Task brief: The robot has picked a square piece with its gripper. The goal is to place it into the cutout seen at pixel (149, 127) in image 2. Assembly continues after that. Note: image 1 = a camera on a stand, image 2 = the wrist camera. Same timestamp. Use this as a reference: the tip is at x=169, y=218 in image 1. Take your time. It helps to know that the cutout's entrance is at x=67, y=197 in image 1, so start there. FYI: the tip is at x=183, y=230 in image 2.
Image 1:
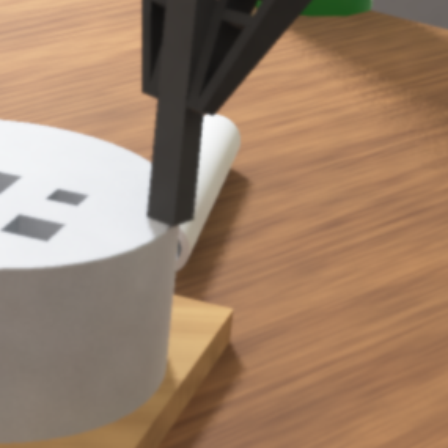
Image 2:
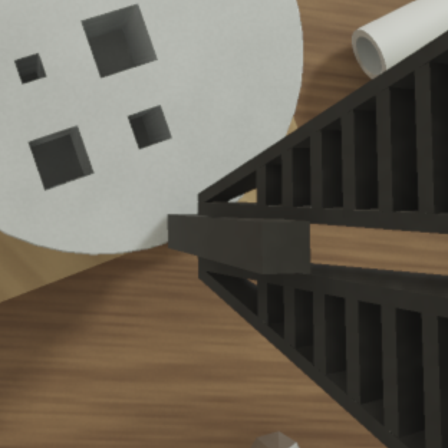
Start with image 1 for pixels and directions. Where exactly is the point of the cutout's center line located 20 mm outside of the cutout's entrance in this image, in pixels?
x=73, y=110
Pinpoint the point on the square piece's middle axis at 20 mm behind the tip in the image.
x=178, y=128
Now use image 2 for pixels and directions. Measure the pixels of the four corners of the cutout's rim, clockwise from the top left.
x=127, y=115, x=160, y=104, x=172, y=138, x=138, y=150
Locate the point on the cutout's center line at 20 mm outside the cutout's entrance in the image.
x=166, y=119
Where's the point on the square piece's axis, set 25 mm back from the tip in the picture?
x=214, y=235
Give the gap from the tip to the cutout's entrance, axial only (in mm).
0
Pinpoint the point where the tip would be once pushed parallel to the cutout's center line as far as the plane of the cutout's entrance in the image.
x=183, y=230
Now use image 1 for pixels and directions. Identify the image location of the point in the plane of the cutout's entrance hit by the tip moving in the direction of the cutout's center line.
x=169, y=219
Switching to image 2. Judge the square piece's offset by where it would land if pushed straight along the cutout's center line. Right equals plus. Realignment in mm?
-7 mm
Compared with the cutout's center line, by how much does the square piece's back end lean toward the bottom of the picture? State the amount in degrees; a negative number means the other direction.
-0.7
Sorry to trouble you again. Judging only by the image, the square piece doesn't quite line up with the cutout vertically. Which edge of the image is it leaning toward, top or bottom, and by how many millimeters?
Bottom, 22 mm
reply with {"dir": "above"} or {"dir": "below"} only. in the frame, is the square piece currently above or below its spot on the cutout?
{"dir": "below"}
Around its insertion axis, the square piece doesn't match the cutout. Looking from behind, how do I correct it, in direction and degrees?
Counter-clockwise by 19.3°
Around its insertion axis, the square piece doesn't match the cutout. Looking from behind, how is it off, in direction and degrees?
Clockwise by 19.3°
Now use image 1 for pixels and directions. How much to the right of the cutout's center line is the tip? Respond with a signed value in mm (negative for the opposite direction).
22
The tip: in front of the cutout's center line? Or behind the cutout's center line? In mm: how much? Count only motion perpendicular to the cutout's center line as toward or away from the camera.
7 mm in front
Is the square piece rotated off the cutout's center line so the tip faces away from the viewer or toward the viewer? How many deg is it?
1.9° toward
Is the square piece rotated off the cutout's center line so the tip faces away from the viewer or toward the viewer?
toward
